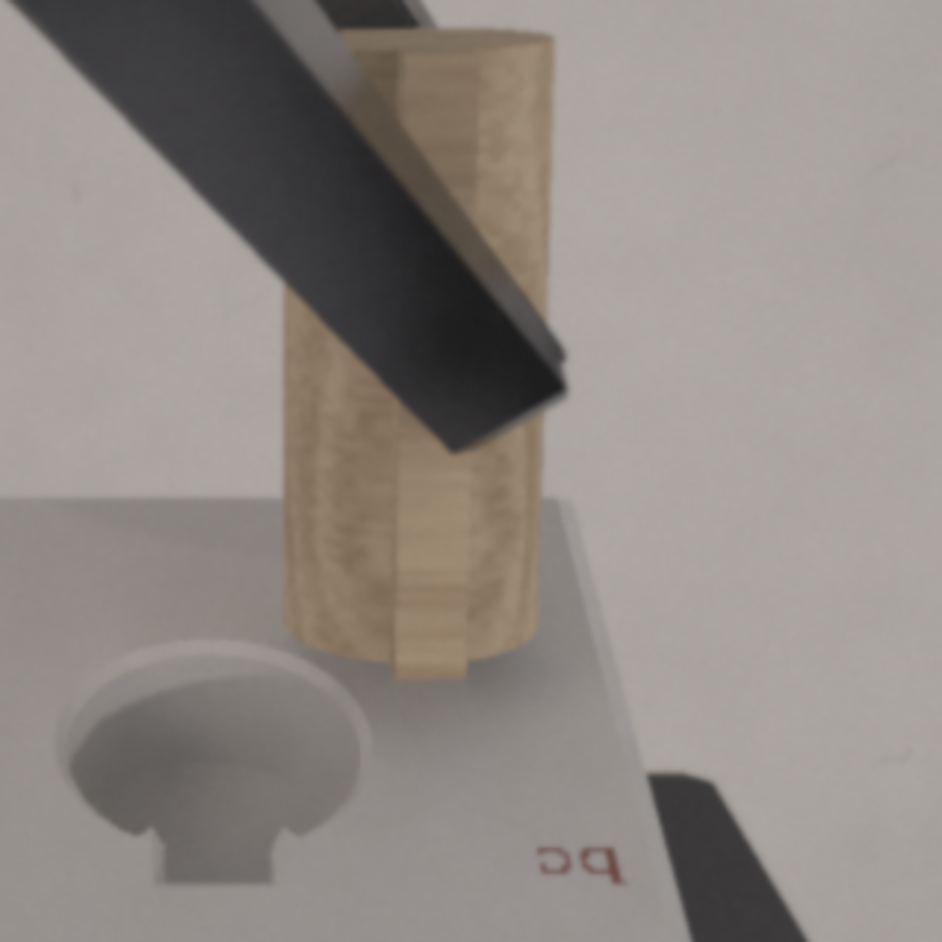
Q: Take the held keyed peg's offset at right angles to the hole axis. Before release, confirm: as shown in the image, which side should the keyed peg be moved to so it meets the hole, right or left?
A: Left

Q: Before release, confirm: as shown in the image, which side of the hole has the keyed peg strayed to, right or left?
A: Right

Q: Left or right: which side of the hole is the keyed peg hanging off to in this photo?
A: right

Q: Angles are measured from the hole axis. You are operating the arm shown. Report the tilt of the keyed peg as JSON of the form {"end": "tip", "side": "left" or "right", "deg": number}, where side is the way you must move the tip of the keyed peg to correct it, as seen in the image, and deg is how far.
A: {"end": "tip", "side": "left", "deg": 3}

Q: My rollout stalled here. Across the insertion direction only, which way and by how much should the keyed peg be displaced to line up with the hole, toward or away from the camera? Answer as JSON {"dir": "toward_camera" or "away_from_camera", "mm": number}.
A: {"dir": "toward_camera", "mm": 7.7}

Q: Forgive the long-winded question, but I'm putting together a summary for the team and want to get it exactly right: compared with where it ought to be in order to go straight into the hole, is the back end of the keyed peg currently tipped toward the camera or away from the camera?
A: Away

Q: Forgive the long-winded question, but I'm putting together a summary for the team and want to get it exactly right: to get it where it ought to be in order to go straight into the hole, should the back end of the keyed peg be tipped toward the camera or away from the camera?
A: Toward

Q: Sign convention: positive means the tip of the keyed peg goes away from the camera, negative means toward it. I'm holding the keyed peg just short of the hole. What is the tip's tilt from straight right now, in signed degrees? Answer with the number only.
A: -20
